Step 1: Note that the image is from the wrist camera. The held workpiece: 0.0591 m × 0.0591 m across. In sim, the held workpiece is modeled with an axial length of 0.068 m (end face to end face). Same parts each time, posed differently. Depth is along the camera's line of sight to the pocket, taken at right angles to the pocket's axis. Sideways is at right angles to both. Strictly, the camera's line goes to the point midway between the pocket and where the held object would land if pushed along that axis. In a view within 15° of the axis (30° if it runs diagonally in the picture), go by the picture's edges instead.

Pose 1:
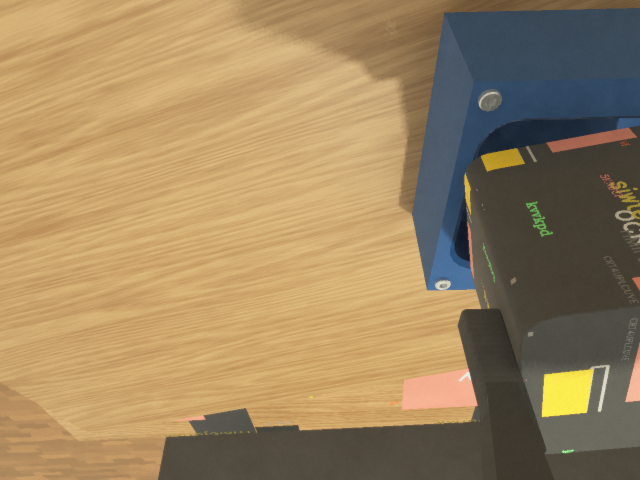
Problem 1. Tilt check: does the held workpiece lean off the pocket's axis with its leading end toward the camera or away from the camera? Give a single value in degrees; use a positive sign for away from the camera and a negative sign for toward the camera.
7
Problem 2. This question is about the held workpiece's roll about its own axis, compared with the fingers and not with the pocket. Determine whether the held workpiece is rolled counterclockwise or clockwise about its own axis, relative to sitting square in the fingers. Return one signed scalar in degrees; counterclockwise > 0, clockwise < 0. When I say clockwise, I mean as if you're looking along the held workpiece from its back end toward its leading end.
13
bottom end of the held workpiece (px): (556, 215)
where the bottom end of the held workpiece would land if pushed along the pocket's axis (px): (552, 206)

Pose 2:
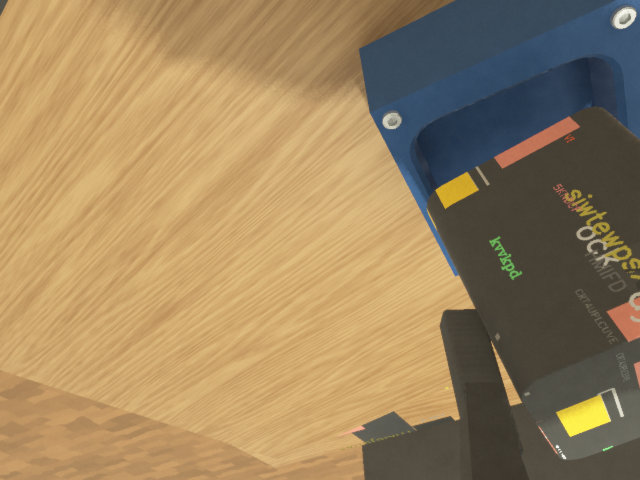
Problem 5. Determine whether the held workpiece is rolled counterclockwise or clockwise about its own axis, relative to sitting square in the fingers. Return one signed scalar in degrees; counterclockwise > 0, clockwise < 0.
30
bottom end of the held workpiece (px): (530, 209)
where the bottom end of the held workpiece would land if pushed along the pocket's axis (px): (513, 172)

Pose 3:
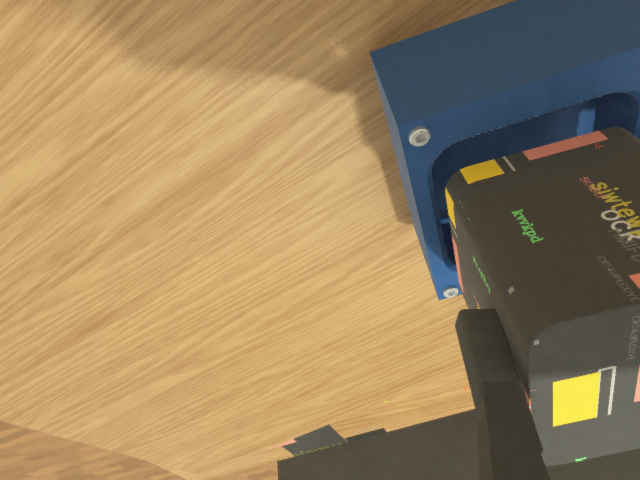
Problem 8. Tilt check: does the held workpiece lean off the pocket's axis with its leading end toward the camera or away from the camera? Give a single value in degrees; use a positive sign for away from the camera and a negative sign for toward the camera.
10
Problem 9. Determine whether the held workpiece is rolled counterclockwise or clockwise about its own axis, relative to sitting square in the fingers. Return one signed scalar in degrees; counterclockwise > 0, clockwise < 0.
15
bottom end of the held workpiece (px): (537, 222)
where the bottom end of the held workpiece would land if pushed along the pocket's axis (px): (528, 206)

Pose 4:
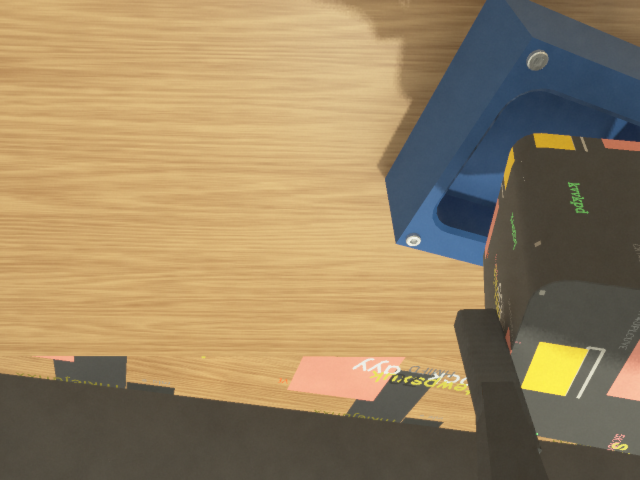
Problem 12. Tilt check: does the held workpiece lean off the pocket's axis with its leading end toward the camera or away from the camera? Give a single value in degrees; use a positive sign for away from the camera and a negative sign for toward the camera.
12
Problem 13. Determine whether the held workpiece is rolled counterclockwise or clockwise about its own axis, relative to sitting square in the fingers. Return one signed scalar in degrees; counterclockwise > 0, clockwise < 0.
-1
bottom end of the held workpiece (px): (585, 217)
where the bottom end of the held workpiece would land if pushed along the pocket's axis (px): (558, 170)

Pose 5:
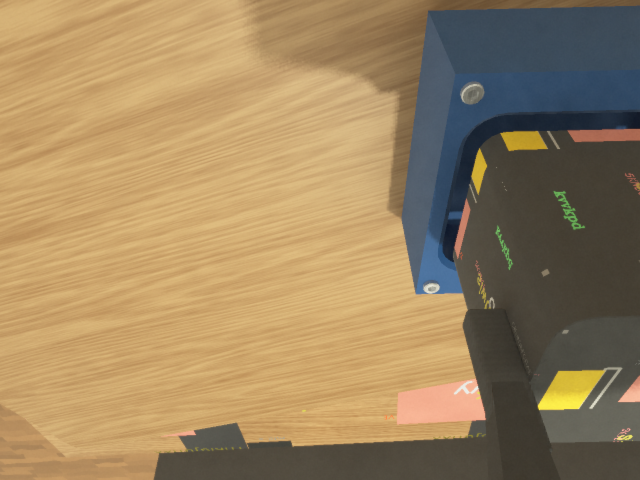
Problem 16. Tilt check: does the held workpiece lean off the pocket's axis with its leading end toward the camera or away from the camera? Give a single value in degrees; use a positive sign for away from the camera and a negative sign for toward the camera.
0
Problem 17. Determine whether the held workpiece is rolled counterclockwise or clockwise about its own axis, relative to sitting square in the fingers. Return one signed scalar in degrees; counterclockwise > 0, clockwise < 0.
0
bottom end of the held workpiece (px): (551, 205)
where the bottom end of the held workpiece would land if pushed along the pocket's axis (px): (549, 202)

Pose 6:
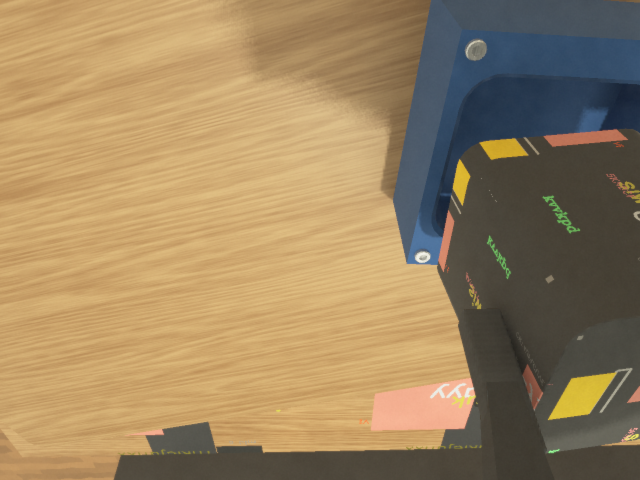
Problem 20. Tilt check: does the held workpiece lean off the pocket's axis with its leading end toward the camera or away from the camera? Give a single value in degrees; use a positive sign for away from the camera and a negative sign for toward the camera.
-6
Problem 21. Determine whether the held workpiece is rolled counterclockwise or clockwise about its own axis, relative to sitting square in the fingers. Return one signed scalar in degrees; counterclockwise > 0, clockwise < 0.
0
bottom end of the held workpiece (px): (530, 211)
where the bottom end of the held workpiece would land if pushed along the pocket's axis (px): (513, 180)
